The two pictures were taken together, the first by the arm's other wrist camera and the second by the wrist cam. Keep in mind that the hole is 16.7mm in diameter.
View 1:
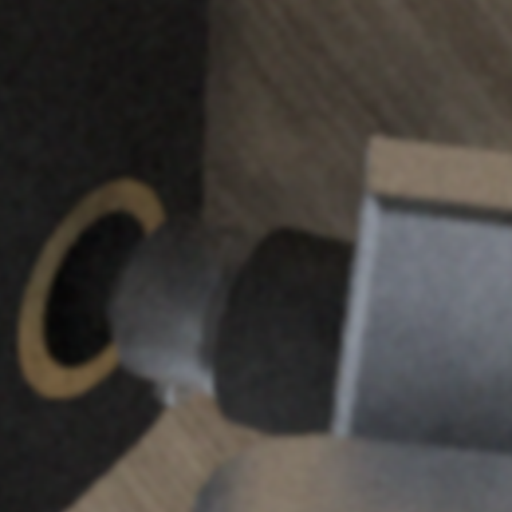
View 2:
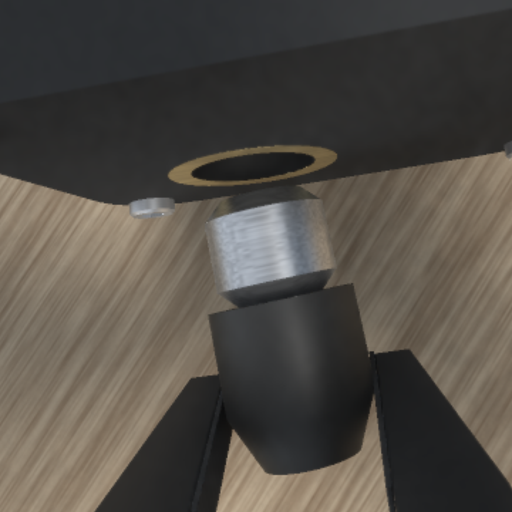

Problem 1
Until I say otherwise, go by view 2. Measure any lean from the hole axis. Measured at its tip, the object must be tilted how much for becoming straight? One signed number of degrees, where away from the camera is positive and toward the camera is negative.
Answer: +2°

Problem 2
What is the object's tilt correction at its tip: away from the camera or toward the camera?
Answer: The tip needs 2° away from the camera.

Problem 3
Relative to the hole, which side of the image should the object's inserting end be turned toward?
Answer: Right

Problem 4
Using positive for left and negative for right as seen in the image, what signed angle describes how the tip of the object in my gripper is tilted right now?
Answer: 5°

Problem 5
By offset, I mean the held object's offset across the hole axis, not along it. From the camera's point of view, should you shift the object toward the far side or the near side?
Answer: The near side
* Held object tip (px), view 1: (142, 289)
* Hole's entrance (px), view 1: (97, 289)
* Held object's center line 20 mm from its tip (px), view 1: (320, 340)
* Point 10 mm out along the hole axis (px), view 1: (181, 323)
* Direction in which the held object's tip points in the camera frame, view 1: [-0.92, -0.21, 0.32]
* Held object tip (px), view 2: (260, 195)
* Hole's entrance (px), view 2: (253, 167)
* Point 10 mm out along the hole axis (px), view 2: (262, 242)
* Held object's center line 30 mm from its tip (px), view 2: (306, 423)
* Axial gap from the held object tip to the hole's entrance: 3 mm
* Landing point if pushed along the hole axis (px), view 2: (257, 170)
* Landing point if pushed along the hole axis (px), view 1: (114, 278)
